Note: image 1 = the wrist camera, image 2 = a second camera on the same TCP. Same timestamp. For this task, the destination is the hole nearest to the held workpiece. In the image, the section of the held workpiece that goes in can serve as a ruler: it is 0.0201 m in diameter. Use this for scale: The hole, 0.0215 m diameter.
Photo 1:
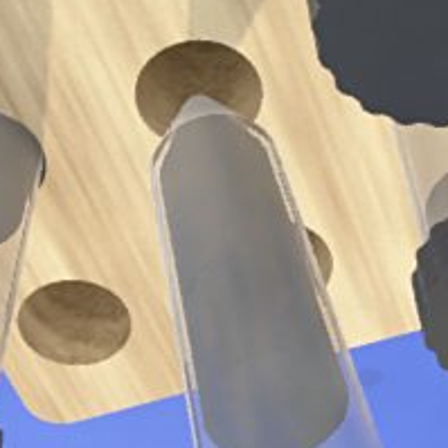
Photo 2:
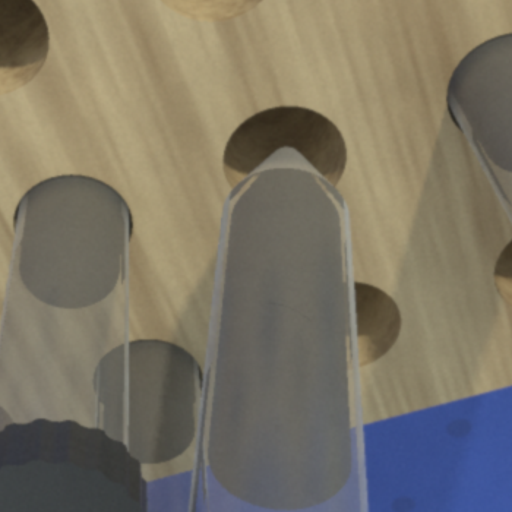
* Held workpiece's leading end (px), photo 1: [198, 108]
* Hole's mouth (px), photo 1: [198, 95]
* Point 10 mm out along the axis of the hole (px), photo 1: [198, 128]
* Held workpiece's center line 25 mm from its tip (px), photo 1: [221, 196]
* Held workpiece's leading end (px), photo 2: [286, 159]
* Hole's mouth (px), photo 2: [284, 159]
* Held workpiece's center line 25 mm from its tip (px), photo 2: [284, 248]
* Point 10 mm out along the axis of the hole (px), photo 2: [292, 191]
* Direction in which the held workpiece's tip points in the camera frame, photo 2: [0.14, -0.48, 0.87]
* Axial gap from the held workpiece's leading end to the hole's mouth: 1.9 mm
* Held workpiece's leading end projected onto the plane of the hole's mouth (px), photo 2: [285, 153]
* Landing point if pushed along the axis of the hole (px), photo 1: [198, 101]

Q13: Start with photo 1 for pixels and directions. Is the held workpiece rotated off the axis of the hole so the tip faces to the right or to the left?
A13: Left

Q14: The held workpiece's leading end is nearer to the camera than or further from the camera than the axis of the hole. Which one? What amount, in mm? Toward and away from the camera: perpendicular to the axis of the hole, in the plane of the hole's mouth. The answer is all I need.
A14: 1.3 mm further

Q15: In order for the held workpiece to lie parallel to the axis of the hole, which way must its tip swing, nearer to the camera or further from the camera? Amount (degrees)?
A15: 1 deg nearer
